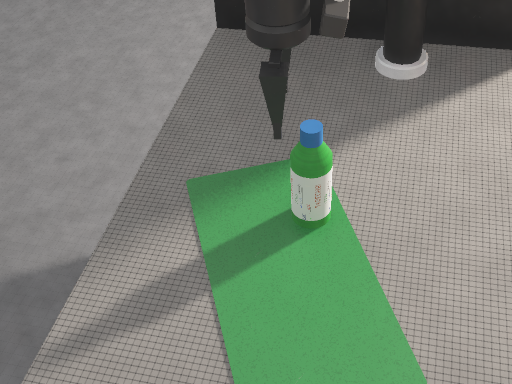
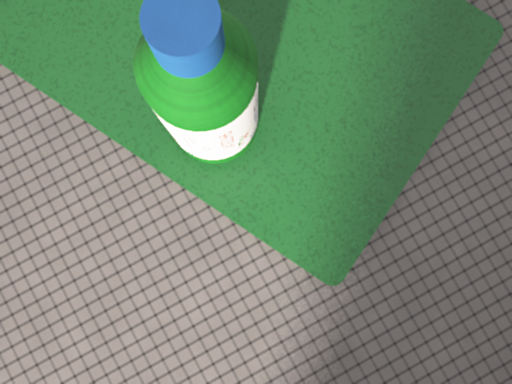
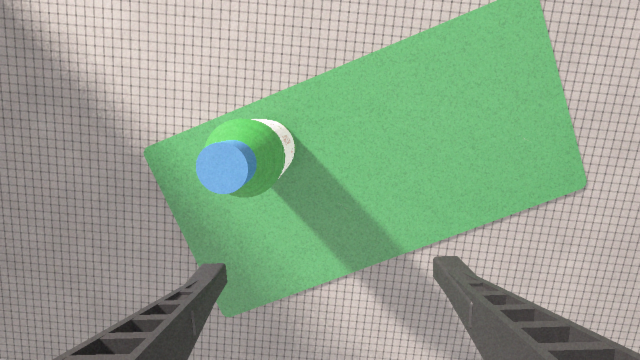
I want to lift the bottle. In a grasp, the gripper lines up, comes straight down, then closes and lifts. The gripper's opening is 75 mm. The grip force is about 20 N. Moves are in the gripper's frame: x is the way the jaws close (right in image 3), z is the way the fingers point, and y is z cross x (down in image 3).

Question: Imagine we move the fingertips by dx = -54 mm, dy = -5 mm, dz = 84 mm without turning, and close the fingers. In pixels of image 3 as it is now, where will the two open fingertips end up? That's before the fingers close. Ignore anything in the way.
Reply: (179, 206) and (299, 202)

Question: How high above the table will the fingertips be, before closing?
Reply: 129 mm

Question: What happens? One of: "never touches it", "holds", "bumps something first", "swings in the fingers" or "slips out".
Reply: never touches it
